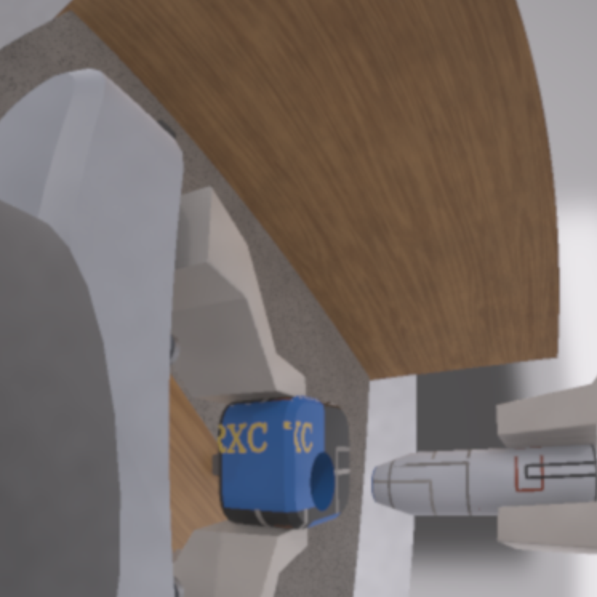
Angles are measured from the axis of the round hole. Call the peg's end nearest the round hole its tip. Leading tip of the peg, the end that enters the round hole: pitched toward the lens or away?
Away
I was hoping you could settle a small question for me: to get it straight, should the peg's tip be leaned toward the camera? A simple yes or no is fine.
Yes
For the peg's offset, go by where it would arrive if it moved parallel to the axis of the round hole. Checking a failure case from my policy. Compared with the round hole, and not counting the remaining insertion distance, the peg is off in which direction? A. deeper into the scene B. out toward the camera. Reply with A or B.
A
